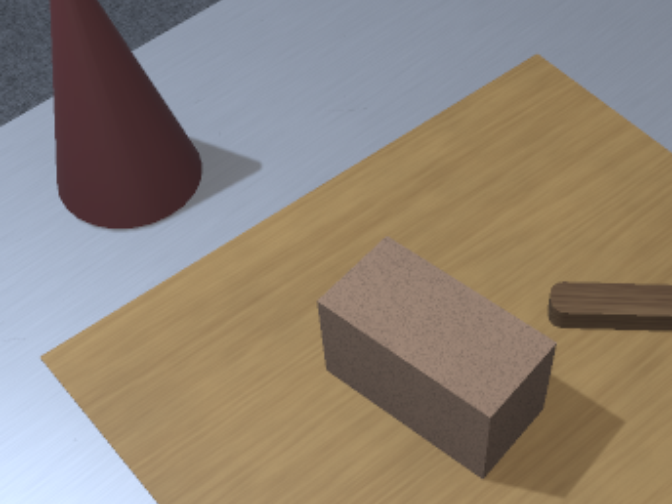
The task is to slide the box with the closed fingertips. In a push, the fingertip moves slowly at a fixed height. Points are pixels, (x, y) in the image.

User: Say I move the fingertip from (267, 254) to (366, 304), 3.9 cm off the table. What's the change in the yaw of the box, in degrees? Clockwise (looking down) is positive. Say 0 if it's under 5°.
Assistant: 0
